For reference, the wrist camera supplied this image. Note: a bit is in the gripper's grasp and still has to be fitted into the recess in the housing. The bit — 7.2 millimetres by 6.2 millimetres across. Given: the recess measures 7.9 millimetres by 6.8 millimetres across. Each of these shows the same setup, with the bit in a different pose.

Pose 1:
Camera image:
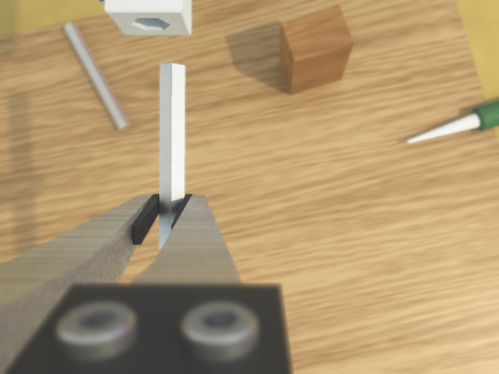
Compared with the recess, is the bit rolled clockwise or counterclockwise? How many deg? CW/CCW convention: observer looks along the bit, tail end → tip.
counterclockwise, 23°

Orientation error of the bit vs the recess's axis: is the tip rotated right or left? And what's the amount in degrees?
0°

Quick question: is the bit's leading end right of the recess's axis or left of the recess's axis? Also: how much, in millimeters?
right, 5 mm
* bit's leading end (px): (172,65)
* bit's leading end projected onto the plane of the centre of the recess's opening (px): (172,60)

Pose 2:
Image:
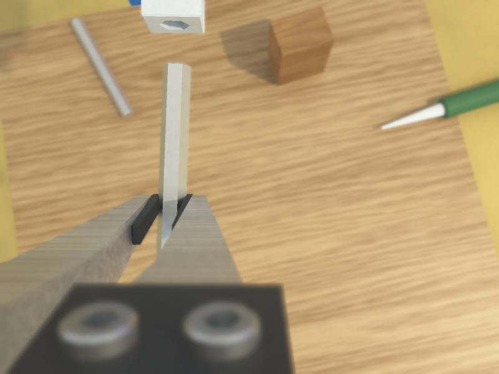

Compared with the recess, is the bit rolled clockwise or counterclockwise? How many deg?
counterclockwise, 2°

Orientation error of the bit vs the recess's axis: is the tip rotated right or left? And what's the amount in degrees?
right, 2°

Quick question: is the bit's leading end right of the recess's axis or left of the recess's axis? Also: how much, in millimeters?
right, 1 mm
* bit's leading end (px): (177,64)
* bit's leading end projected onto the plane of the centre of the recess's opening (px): (177,22)

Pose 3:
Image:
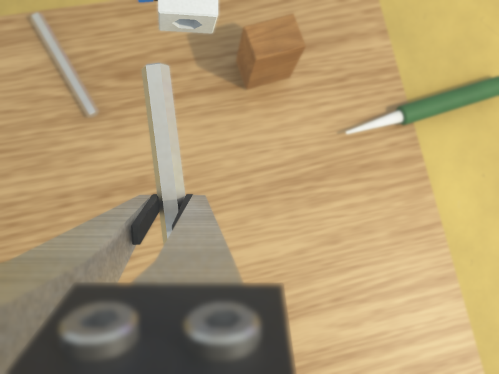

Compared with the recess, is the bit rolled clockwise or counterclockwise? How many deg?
counterclockwise, 10°

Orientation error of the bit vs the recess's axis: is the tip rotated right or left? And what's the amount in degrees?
left, 7°

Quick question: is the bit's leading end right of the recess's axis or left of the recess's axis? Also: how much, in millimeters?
left, 8 mm
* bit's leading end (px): (155,66)
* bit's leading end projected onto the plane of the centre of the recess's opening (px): (155,22)

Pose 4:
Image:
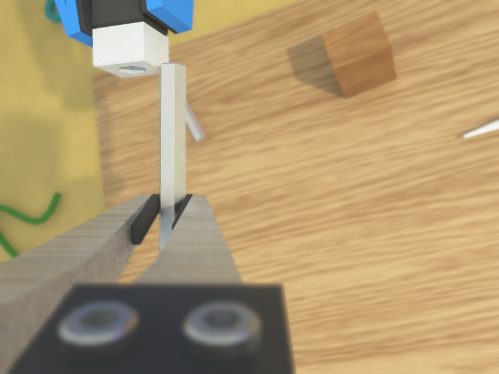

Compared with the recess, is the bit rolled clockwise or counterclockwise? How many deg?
clockwise, 5°

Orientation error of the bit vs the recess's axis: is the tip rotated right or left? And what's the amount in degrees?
right, 2°

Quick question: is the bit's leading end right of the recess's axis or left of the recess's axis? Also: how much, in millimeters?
right, 10 mm
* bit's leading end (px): (172,65)
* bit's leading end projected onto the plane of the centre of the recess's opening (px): (172,64)

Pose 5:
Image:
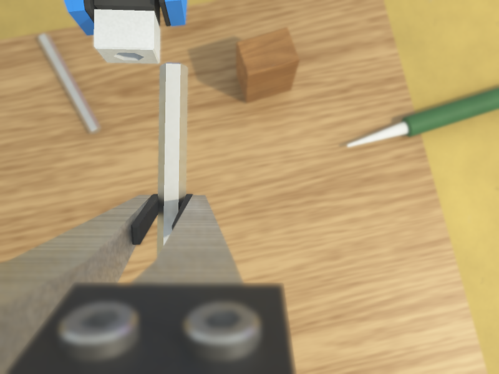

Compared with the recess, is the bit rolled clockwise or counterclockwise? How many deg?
clockwise, 2°

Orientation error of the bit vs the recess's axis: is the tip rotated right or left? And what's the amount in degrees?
right, 1°

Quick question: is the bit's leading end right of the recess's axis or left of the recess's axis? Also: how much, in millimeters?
right, 11 mm
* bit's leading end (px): (173,65)
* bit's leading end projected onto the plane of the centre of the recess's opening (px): (173,54)

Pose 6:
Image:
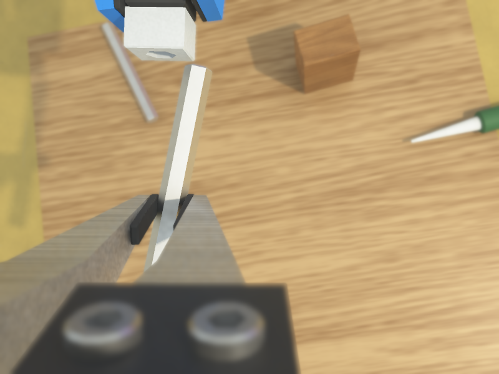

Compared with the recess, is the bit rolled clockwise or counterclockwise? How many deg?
clockwise, 12°

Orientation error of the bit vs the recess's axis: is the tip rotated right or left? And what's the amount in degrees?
right, 9°

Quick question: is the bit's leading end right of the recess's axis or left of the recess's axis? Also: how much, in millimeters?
right, 10 mm
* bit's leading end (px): (199,67)
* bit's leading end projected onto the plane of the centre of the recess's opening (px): (199,57)

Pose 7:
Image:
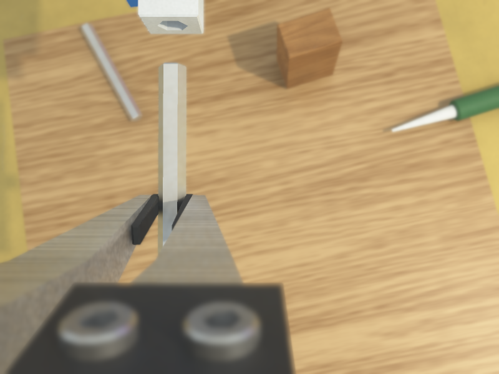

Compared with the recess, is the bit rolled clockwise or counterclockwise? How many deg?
0°

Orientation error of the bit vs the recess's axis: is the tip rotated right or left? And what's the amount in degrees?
0°

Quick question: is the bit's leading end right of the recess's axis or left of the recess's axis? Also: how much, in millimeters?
0 mm
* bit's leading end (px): (172,65)
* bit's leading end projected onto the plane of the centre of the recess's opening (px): (172,25)

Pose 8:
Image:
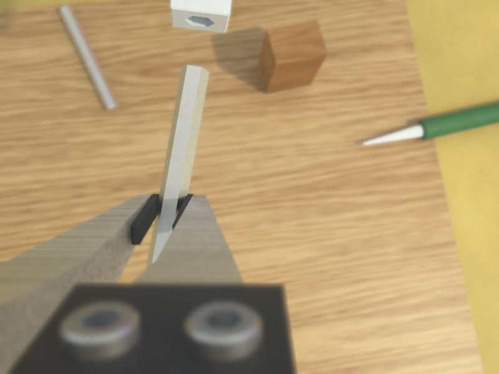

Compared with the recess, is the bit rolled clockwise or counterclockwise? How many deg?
counterclockwise, 7°

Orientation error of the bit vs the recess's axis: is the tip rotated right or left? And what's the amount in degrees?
right, 6°

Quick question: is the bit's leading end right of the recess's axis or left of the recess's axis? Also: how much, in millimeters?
0 mm
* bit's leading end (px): (195,68)
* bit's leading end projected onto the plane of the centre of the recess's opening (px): (199,21)
